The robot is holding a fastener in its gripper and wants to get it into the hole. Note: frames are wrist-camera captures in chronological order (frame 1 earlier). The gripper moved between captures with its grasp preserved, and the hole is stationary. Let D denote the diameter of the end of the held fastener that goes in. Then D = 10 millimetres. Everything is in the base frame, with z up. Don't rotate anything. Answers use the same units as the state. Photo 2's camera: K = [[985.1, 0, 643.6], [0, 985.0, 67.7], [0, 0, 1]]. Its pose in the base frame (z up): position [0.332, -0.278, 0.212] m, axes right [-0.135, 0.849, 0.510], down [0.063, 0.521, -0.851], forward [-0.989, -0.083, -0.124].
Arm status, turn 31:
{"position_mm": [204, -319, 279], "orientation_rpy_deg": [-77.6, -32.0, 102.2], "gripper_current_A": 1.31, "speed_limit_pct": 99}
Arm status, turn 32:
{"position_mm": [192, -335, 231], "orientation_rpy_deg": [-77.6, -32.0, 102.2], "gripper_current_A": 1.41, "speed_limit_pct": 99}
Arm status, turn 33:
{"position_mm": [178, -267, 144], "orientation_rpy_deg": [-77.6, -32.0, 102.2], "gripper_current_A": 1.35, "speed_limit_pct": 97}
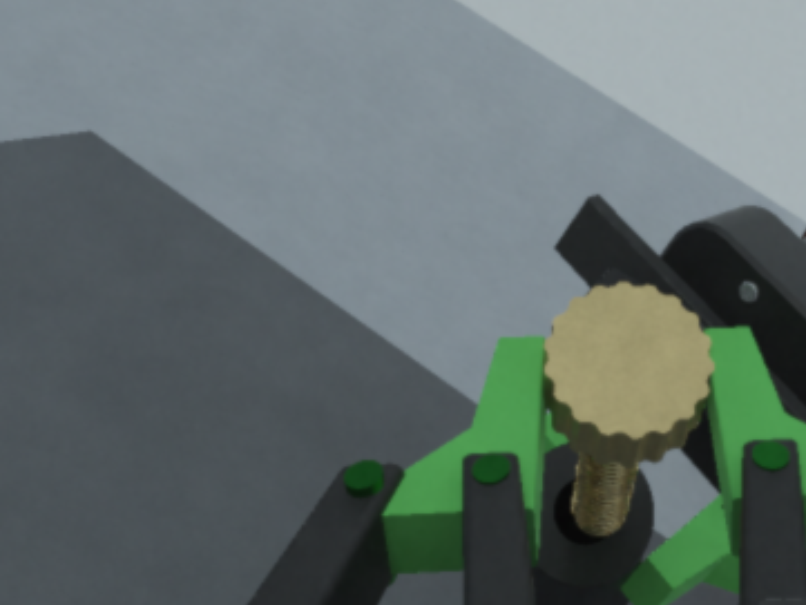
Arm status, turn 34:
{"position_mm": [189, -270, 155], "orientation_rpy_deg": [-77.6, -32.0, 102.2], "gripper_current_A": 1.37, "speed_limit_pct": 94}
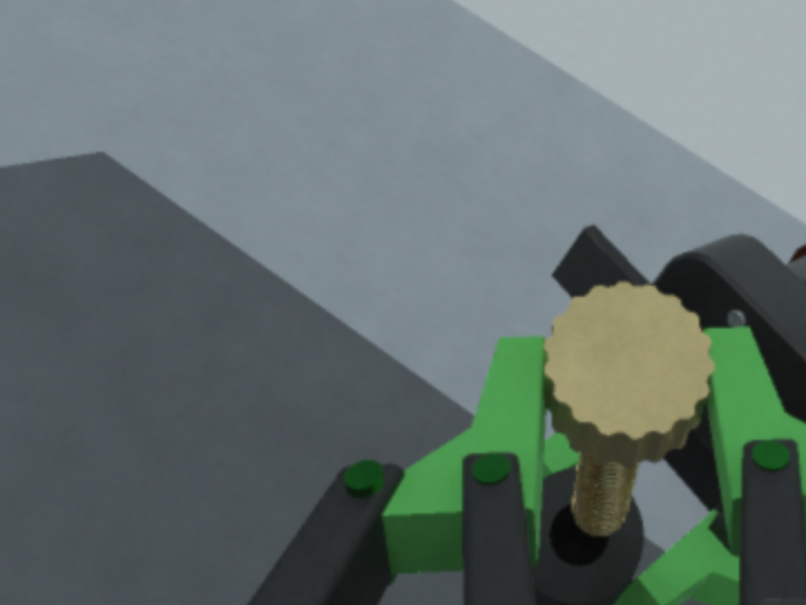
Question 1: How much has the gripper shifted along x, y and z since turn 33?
[11, -3, 11]

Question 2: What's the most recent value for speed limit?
94%

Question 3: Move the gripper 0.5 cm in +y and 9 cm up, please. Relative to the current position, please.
[0, 5, 90]
